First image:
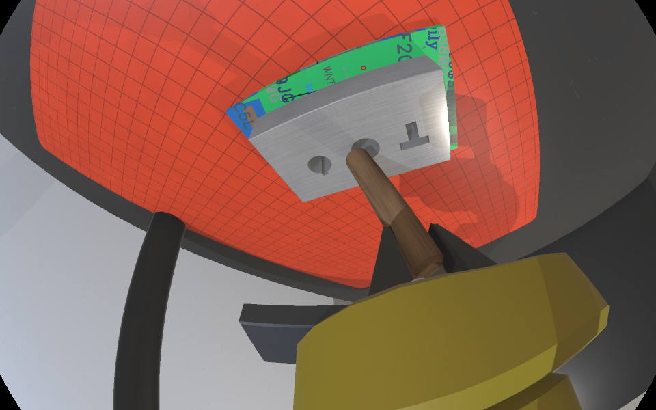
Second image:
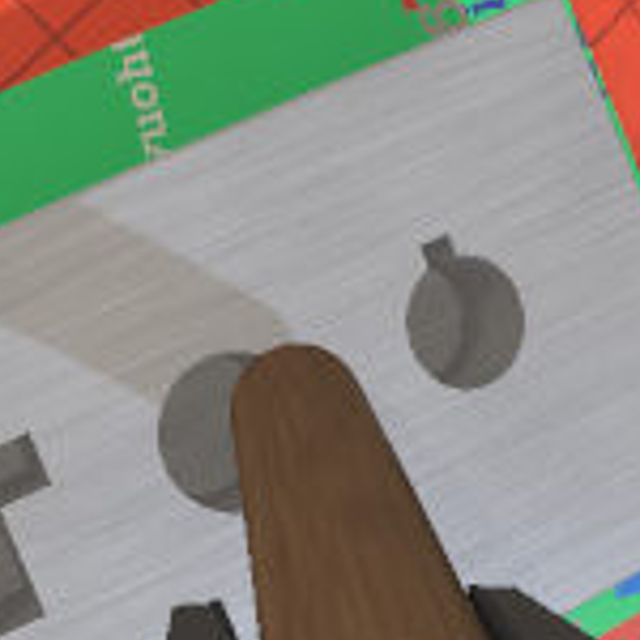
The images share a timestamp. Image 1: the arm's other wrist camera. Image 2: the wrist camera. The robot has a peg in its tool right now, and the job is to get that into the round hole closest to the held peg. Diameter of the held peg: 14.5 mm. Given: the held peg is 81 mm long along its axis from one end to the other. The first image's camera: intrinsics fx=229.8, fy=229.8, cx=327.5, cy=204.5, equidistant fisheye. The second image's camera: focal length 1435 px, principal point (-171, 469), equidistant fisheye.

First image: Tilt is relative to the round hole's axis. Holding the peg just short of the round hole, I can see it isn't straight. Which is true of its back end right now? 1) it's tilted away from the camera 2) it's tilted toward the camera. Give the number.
2
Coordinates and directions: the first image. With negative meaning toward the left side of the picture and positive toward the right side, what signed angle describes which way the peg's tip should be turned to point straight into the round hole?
+16°
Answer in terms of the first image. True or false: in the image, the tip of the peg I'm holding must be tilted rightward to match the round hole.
True
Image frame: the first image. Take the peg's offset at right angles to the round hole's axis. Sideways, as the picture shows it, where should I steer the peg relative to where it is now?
Further right
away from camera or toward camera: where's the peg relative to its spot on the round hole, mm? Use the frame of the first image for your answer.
away from camera, 1.6 mm
